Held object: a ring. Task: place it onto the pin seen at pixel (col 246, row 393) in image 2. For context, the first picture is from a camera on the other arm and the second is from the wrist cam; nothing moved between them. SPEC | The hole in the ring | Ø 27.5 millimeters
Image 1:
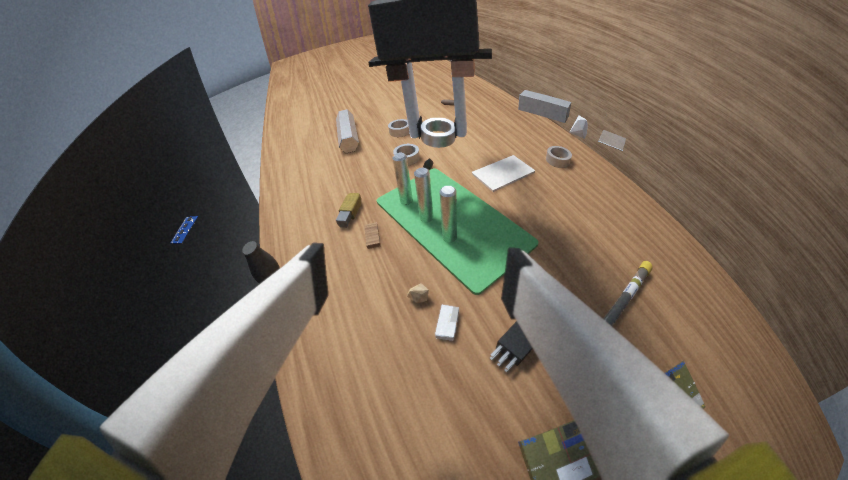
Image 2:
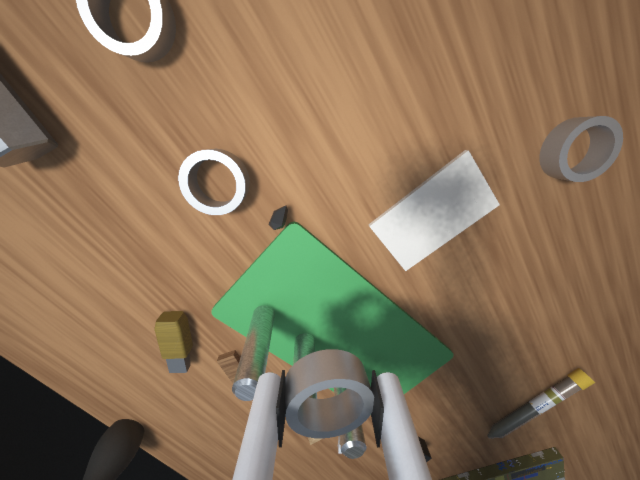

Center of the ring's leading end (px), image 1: (438, 138)
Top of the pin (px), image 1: (399, 155)
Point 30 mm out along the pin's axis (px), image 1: (395, 131)
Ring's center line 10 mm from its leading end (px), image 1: (438, 130)
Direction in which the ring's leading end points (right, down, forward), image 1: [-0.03, 0.62, 0.79]
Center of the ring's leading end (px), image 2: (325, 378)
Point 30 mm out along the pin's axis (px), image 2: (231, 458)
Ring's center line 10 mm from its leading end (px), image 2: (329, 399)
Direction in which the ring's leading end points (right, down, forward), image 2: [-0.14, -0.42, 0.90]
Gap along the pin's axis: 11 mm
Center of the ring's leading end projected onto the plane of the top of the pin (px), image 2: (323, 360)
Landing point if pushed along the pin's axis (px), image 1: (438, 146)

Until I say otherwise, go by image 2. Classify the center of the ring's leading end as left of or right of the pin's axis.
Right

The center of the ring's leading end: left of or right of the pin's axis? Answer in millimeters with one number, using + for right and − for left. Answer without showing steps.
37

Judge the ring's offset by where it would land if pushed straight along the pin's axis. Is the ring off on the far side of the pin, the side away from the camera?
No

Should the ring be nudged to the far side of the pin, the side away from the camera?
Yes

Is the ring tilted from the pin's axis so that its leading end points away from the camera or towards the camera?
Towards

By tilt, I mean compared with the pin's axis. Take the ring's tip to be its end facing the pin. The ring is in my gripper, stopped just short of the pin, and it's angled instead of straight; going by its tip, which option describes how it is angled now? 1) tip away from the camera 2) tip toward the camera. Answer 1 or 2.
2

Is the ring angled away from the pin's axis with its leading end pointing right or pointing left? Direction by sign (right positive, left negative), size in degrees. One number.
-5

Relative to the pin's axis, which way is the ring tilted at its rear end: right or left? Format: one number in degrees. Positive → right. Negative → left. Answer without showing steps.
5
